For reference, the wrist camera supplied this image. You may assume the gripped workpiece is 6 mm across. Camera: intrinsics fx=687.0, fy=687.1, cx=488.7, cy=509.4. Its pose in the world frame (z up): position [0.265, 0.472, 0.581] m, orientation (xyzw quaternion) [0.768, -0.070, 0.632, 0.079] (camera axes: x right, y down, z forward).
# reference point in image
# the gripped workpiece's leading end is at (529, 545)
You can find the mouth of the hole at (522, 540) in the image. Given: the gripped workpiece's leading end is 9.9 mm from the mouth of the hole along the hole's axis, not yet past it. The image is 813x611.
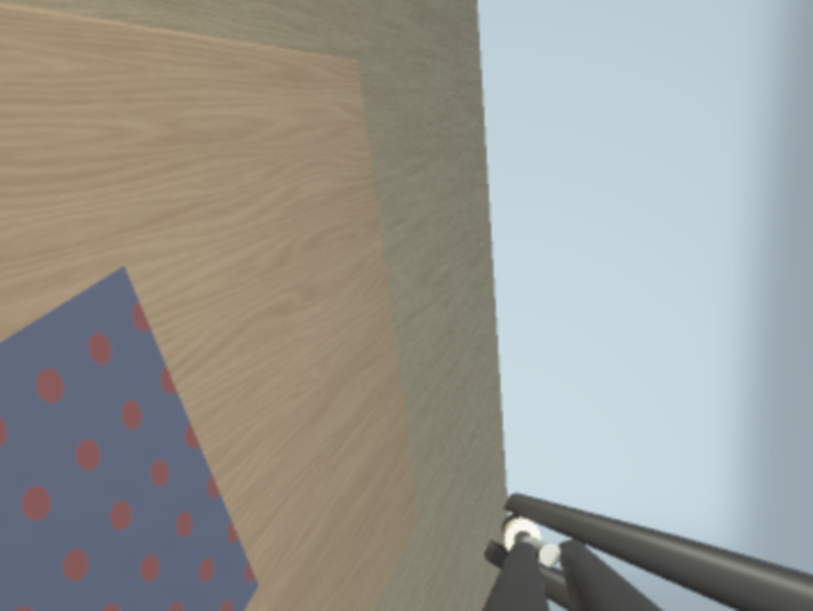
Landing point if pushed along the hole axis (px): (526, 540)
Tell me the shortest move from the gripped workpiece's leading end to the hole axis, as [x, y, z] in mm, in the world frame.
[-0.3, 0.2, -1.3]
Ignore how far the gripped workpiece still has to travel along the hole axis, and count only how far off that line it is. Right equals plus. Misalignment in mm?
1.3 mm
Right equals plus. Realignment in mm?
-1.3 mm
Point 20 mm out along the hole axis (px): (527, 550)
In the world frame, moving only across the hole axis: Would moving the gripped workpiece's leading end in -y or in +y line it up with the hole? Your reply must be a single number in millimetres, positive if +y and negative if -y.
0.2
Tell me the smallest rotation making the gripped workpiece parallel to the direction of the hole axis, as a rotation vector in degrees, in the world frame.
[0, -6, 4]
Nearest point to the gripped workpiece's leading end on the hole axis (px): (525, 544)
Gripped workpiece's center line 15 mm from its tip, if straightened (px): (533, 553)
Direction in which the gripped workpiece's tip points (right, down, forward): [-0.13, -0.04, 0.99]
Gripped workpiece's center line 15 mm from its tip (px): (539, 549)
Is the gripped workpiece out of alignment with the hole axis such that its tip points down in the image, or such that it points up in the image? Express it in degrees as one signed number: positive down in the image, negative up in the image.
3.8
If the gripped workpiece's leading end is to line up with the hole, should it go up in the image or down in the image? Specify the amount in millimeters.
0.2 mm up
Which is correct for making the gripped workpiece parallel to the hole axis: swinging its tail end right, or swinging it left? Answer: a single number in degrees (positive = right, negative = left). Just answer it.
-6.4
